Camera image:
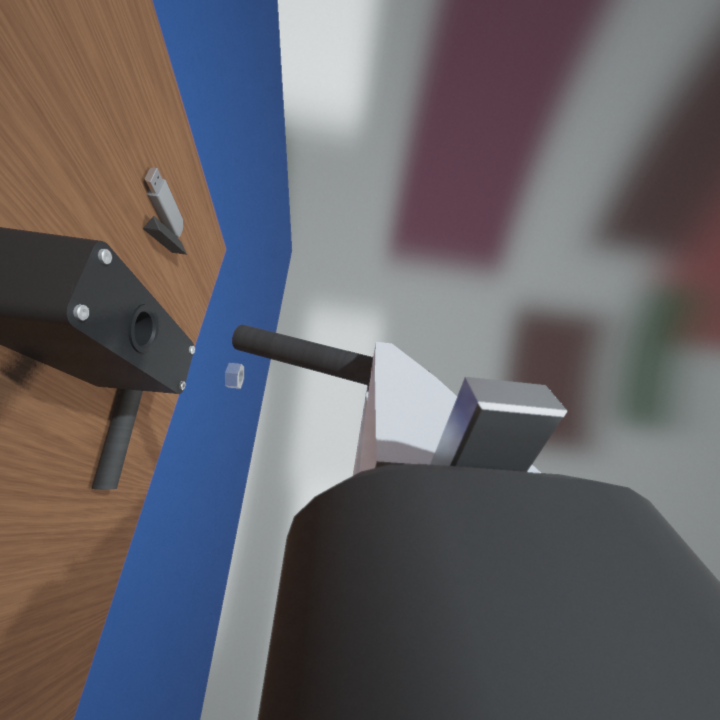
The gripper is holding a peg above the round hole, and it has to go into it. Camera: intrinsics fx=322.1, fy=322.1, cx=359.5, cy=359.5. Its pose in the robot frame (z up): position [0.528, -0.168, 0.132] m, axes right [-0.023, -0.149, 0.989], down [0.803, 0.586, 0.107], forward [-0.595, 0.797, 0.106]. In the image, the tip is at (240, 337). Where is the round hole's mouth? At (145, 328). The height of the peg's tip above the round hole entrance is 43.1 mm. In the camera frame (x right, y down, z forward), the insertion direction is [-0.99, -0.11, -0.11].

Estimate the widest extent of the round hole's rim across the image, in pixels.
34
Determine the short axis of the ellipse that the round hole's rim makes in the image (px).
19
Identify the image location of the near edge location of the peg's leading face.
(232, 335)
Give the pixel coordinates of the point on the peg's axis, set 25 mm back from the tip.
(286, 349)
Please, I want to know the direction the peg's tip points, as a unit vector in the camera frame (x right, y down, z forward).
[-0.94, -0.24, 0.24]
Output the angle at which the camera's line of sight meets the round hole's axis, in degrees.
62.2
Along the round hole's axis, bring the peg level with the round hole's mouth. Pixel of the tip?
(146, 326)
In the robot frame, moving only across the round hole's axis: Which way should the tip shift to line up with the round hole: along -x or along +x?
+x
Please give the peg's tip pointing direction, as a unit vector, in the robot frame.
[-0.31, 0.19, -0.93]
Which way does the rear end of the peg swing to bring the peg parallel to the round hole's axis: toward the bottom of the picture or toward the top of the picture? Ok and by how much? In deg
7.3° up
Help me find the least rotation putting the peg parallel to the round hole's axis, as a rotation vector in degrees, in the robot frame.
[-11, -18, 0]
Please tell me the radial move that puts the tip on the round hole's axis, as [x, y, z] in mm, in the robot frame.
[0.9, 0.4, 0.0]
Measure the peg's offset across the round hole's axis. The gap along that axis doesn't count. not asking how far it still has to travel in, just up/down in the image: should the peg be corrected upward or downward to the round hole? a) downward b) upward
a
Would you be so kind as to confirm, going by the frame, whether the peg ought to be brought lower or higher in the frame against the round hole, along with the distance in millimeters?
Lower, 1.0 mm
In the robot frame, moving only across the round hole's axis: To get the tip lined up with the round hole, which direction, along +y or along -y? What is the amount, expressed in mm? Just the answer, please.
0.4 mm +y
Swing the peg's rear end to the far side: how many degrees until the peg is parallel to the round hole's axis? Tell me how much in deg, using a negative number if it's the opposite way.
20.5
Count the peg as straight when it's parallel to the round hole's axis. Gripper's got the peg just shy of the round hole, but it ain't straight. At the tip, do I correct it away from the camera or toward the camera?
Toward
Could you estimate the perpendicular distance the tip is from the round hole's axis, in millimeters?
1.0
